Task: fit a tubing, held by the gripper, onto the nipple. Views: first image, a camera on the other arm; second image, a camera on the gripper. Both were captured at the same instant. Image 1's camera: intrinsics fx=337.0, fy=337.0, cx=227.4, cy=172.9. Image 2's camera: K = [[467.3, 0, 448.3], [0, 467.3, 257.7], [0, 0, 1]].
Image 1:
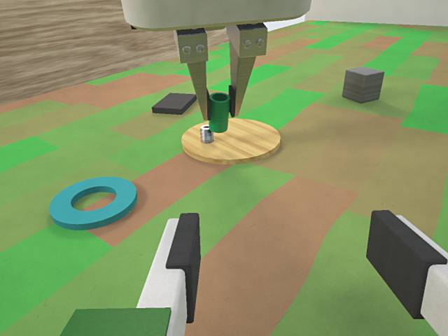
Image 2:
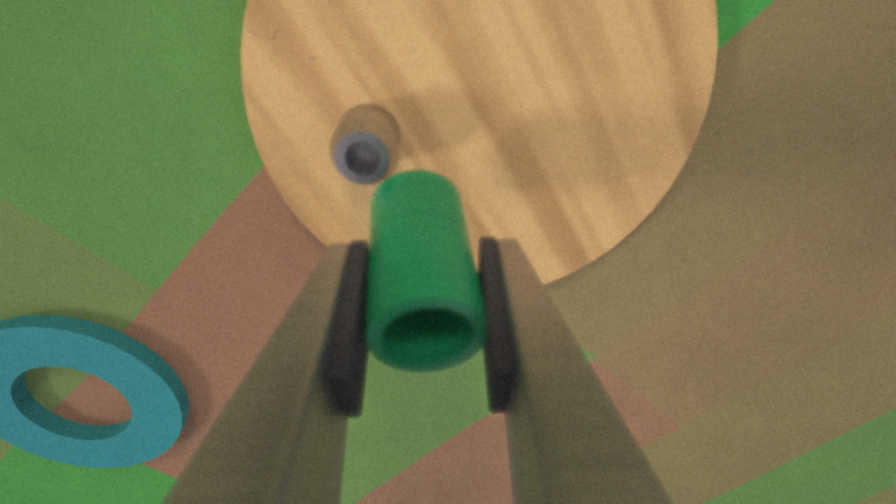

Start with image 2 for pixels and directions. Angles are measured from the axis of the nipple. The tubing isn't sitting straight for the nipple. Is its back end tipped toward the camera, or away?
Away
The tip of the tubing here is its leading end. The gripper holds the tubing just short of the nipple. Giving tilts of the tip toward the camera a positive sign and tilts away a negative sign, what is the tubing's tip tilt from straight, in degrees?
+11°
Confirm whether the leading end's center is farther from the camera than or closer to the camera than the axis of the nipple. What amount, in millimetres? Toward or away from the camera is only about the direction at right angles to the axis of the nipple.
6.3 mm farther
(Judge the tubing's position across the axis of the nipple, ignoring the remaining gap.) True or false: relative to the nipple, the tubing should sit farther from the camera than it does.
False
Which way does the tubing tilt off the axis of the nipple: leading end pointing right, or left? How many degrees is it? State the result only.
5° left
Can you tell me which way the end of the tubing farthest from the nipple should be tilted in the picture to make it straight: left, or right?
Left
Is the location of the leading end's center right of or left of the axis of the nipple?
Right
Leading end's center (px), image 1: [218, 127]
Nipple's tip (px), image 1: [206, 127]
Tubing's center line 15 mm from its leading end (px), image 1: [219, 111]
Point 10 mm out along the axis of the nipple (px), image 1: [205, 115]
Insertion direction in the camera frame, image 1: [0.03, 0.86, 0.51]
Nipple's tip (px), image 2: [362, 158]
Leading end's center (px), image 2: [416, 207]
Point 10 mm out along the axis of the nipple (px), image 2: [355, 183]
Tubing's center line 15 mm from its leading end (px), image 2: [422, 271]
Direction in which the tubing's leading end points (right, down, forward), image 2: [-0.10, -0.69, 0.72]
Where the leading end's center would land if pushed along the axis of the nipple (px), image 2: [416, 203]
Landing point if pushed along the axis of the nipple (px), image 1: [218, 129]
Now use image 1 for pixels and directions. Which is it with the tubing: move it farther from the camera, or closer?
Move it farther from the camera, 6.9 mm.
